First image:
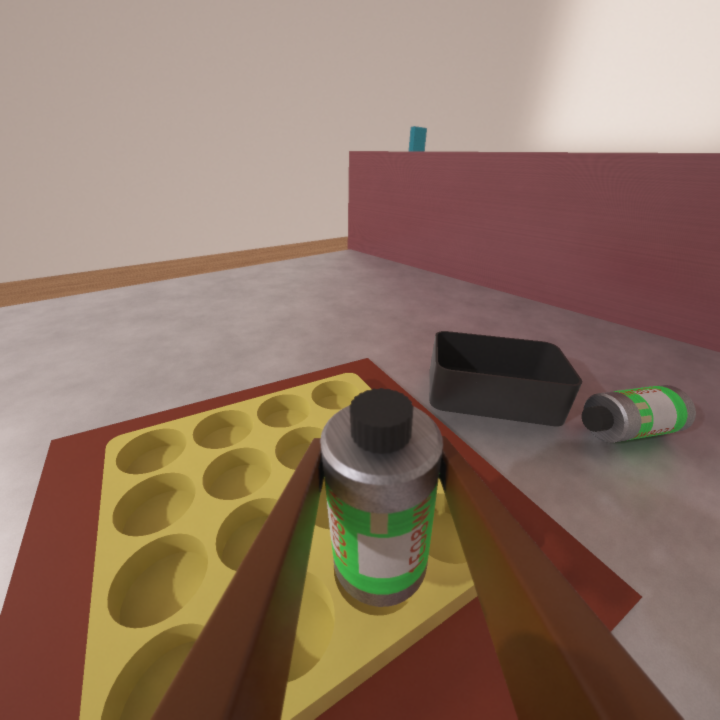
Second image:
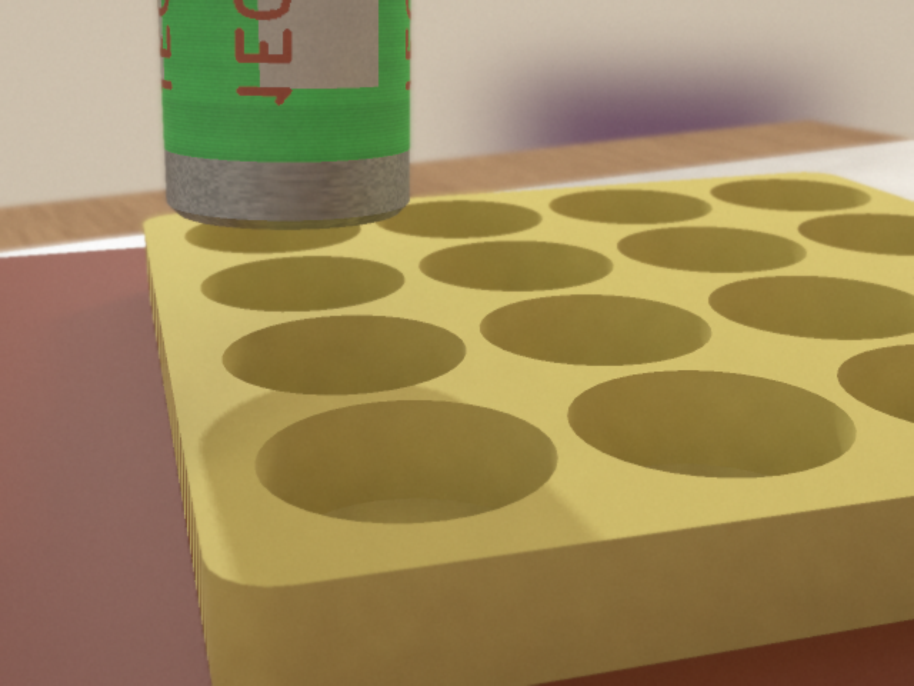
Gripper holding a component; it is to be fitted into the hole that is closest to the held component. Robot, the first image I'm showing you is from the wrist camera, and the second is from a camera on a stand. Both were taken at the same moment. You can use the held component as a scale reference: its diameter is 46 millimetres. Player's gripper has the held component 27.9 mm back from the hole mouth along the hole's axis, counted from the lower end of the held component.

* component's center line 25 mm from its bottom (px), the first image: x=380, y=524

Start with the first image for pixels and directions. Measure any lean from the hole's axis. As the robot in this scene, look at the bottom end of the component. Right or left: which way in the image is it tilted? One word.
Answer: right

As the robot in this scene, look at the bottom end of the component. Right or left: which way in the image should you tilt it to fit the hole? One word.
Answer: left
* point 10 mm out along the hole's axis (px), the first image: x=377, y=556
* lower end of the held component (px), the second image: x=289, y=209
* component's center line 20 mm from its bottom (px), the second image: x=287, y=103

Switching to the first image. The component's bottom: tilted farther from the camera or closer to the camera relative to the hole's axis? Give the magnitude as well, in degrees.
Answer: 0°
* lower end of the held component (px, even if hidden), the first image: x=380, y=556
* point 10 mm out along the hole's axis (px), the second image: x=343, y=302
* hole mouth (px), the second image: x=345, y=351
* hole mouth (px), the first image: x=376, y=566
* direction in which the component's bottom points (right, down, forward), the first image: [0.02, 0.87, 0.49]

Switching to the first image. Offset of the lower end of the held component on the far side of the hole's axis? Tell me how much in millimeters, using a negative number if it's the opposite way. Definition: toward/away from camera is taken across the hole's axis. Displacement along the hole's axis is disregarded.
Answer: -10.0
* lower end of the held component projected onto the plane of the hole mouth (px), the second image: x=296, y=347
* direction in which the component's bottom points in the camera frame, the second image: [-0.02, 0.97, 0.26]
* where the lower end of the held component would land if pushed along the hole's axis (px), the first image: x=376, y=586

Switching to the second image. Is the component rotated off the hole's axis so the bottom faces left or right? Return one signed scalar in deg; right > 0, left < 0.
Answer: -2

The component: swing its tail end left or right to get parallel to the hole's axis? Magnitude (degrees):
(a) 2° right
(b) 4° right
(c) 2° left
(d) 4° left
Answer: c
